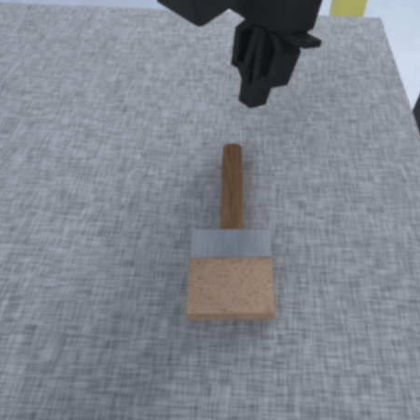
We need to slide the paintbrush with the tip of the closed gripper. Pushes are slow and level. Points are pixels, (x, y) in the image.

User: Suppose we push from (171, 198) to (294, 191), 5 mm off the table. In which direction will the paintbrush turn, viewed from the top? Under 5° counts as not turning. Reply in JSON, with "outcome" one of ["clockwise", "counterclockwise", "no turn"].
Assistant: {"outcome": "clockwise"}
